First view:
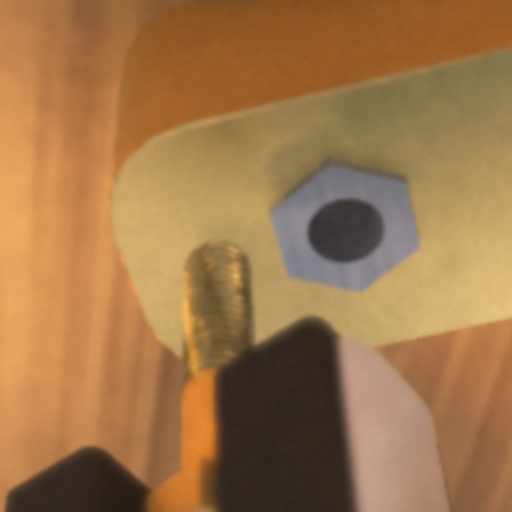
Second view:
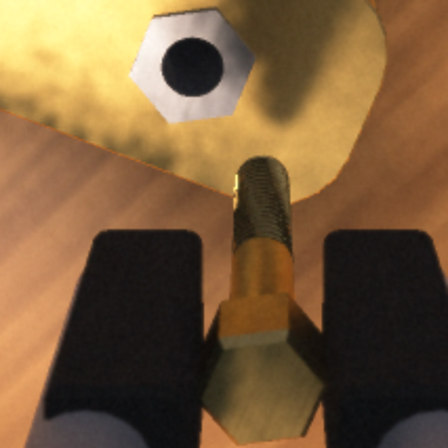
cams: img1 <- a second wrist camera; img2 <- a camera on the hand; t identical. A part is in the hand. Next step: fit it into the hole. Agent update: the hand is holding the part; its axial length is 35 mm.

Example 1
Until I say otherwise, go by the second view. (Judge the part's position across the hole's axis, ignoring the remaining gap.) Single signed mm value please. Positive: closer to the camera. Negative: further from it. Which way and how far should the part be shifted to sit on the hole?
8.7

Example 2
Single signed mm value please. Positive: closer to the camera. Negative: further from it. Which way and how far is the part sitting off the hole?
-8.7
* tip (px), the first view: (217, 266)
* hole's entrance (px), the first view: (346, 231)
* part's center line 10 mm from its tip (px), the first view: (218, 337)
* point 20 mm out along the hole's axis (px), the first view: (365, 366)
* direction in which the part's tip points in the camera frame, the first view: [-0.04, -0.65, 0.76]
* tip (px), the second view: (262, 178)
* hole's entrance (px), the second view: (192, 67)
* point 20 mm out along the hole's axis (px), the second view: (178, 140)
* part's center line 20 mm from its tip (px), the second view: (262, 281)
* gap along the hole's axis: 9.2 mm
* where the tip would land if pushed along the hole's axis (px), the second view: (262, 142)
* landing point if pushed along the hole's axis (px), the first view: (217, 209)
